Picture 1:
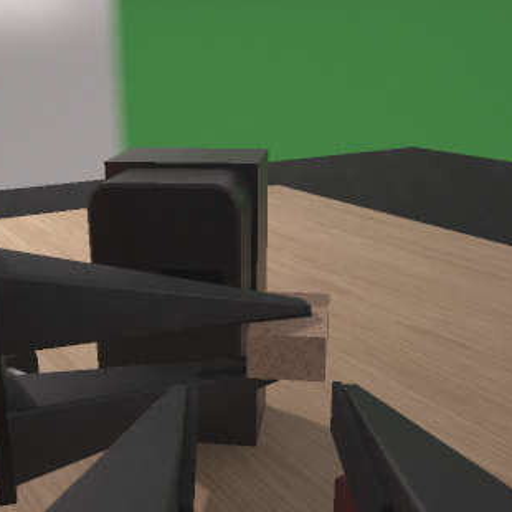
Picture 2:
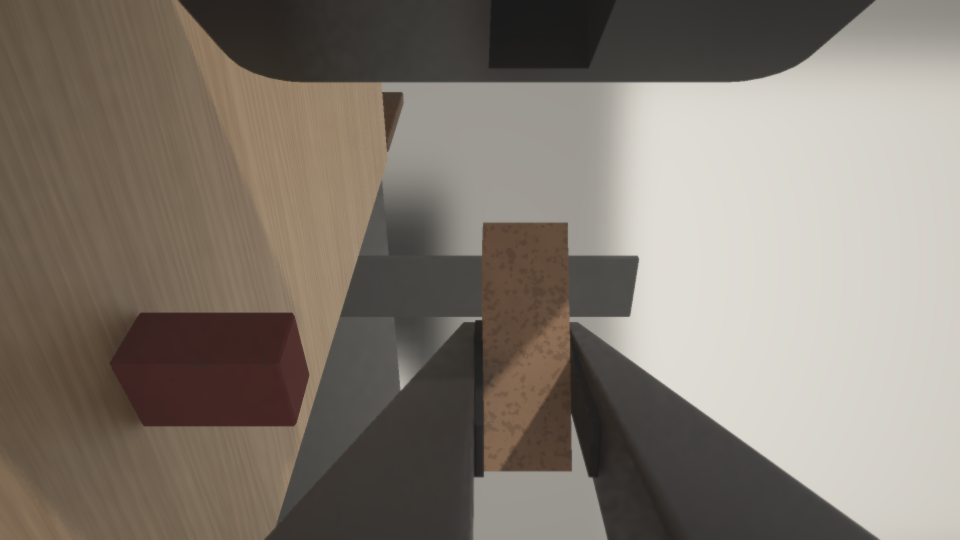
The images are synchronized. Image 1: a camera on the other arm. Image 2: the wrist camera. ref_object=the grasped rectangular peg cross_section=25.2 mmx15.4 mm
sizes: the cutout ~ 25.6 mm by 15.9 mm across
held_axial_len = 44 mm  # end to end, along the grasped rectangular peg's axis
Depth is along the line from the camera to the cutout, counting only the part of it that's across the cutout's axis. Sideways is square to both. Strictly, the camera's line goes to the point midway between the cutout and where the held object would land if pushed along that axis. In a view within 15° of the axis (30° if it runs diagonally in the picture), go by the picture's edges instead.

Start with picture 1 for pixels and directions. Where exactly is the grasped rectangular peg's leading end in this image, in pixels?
(294, 312)
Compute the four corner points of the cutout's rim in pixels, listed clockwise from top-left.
(160, 268), (223, 270), (223, 307), (162, 305)
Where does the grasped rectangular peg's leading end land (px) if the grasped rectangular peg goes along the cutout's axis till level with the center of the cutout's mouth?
(298, 294)
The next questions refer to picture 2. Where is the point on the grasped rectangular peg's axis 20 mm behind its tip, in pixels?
(521, 333)
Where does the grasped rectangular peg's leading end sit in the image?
(520, 233)
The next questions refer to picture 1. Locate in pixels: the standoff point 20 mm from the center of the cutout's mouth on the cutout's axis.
(182, 303)
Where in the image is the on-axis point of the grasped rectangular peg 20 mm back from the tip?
(291, 331)
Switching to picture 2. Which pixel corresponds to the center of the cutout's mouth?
(547, 29)
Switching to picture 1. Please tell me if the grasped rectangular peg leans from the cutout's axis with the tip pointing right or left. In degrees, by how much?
0°
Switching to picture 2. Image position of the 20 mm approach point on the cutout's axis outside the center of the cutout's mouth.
(549, 169)
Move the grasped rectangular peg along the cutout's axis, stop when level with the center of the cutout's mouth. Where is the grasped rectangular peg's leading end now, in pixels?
(519, 131)
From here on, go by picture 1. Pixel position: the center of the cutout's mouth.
(192, 287)
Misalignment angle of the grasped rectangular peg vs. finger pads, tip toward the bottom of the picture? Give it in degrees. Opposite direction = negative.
0
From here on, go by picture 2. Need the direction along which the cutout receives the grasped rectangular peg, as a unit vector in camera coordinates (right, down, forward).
[0.00, -0.99, 0.12]
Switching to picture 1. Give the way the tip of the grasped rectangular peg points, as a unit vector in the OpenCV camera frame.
[0.16, -0.34, 0.93]
